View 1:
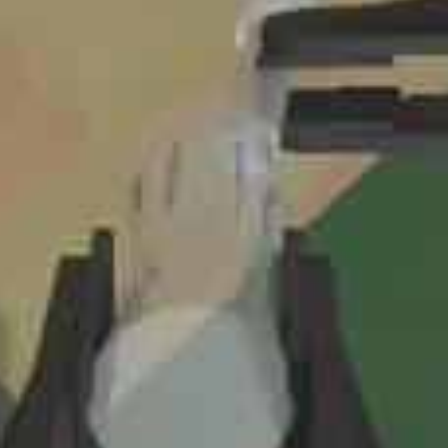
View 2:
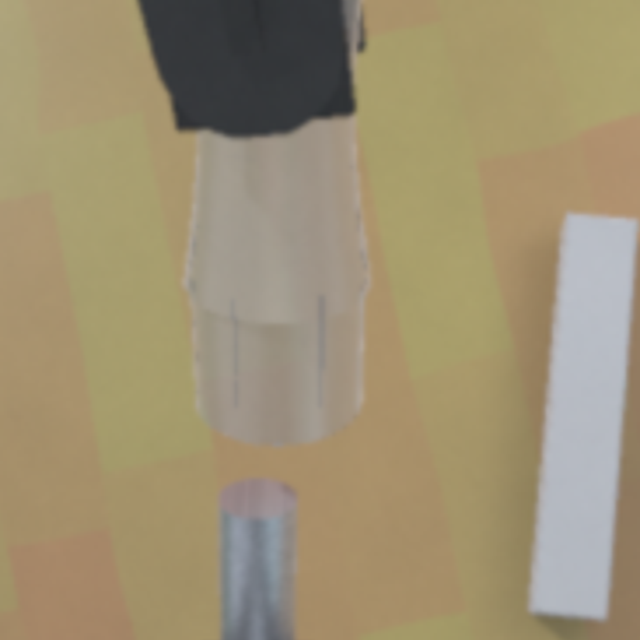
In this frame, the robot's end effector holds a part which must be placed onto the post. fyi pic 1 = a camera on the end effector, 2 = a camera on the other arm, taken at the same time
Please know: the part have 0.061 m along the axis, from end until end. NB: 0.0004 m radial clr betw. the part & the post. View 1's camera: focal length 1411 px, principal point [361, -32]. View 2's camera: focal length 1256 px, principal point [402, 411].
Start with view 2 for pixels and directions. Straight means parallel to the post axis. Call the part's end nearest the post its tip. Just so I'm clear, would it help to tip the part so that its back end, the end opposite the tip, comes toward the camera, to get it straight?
No

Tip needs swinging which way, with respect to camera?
Toward the camera.

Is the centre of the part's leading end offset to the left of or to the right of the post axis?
right

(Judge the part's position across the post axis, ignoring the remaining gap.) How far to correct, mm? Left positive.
3 mm

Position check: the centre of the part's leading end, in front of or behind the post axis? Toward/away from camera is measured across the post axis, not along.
behind

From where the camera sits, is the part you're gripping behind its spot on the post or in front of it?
Behind
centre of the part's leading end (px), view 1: [207, 160]
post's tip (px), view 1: [247, 146]
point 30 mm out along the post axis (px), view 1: [229, 233]
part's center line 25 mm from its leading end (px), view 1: [201, 238]
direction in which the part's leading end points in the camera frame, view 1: [-0.08, -0.27, 0.96]
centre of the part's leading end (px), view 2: [279, 401]
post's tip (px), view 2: [257, 498]
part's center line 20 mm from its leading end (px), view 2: [277, 249]
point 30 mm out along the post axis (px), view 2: [258, 264]
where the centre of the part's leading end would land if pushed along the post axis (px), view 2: [278, 478]
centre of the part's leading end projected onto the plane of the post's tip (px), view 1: [214, 133]

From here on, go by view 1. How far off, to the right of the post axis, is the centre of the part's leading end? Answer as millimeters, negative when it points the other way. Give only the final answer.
-5

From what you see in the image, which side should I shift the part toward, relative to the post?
The right
